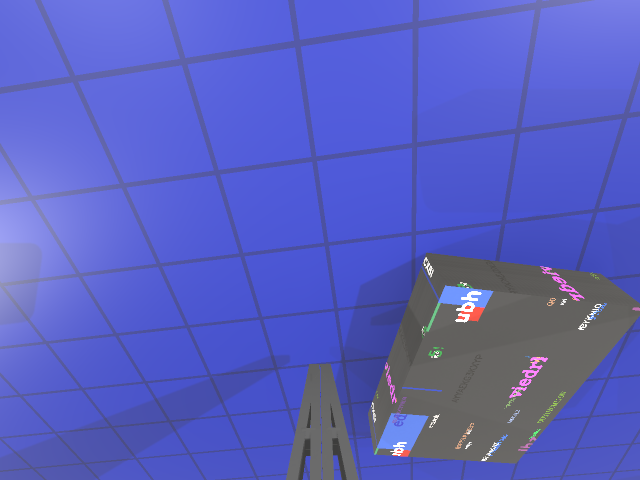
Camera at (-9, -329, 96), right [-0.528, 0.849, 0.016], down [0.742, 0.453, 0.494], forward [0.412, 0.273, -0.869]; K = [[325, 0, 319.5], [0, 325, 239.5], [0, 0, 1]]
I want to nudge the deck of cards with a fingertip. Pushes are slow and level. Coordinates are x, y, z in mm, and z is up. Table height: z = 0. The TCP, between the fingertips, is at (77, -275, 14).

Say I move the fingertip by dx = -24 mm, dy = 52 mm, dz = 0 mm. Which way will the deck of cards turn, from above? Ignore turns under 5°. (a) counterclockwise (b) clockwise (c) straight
c

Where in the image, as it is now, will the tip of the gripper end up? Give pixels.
(467, 378)

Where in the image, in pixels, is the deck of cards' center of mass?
(477, 372)

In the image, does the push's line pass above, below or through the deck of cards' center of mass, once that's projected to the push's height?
Through it

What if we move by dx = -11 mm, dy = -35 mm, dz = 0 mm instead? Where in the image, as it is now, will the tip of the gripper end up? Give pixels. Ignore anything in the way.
(248, 311)

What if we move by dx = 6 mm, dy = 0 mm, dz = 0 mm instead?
(312, 376)

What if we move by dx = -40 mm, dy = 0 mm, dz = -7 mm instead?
(381, 283)
